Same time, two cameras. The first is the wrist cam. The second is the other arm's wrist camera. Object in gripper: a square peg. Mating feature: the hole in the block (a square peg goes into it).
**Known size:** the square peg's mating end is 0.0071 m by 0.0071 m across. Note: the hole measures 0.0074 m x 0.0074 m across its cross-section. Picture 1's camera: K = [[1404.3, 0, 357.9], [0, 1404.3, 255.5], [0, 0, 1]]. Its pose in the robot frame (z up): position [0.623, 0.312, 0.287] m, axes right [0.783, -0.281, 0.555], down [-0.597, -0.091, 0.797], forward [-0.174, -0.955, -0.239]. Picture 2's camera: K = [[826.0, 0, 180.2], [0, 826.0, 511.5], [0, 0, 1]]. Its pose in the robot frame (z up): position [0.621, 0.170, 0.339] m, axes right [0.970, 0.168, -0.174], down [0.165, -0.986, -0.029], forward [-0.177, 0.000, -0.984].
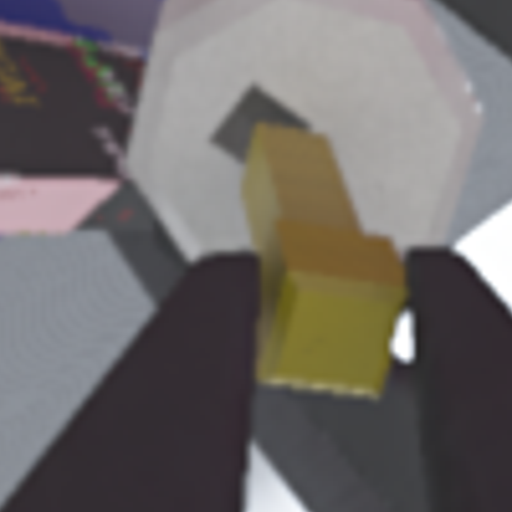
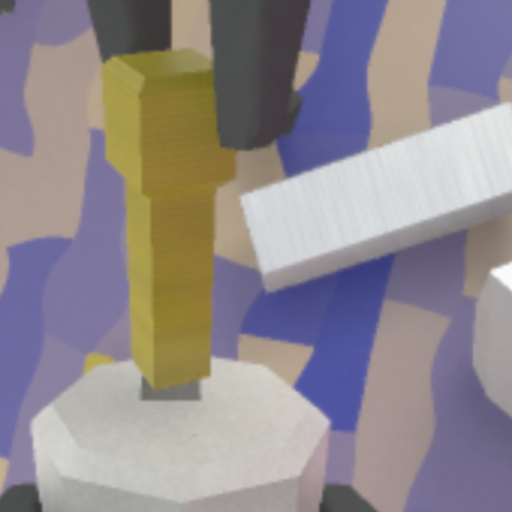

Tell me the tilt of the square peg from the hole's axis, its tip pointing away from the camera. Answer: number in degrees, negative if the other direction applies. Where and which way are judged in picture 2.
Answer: 8

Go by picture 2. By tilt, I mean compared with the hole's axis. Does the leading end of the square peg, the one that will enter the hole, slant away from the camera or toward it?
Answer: away

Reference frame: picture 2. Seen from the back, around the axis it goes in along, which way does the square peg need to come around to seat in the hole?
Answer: Clockwise

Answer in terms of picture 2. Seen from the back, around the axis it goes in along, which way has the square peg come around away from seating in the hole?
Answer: Counterclockwise

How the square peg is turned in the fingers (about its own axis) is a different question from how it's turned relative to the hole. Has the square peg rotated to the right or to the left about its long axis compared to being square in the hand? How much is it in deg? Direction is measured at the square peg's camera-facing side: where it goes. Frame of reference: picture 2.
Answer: Left, 15°

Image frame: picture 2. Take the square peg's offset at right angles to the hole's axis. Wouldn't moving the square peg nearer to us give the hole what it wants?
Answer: No

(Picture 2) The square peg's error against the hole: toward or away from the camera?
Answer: Toward

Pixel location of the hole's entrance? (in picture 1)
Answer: [260, 133]

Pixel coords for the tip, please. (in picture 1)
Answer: [283, 160]

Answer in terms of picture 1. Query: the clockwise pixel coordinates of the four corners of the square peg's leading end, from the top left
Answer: [258, 125], [322, 136], [306, 194], [244, 183]

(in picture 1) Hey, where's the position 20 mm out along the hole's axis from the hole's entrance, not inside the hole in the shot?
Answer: [258, 209]

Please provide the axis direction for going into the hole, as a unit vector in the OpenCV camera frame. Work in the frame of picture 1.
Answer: [-0.05, -0.40, 0.91]

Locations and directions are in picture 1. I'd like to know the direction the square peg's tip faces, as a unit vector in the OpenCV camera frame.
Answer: [-0.17, -0.47, 0.86]

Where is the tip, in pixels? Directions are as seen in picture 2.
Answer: [170, 371]

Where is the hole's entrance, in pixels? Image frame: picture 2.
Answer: [170, 386]

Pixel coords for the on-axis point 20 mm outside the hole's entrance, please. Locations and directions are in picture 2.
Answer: [169, 220]

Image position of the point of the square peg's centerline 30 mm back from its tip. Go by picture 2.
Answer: [169, 98]

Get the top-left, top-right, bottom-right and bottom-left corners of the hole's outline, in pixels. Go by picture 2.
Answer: [141, 374], [200, 374], [201, 400], [139, 400]

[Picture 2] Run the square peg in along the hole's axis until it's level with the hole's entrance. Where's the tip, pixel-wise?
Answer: [170, 396]

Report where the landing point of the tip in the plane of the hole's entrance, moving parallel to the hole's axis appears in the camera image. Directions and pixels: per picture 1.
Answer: [282, 148]

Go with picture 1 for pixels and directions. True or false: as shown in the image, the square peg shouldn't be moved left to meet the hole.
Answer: False
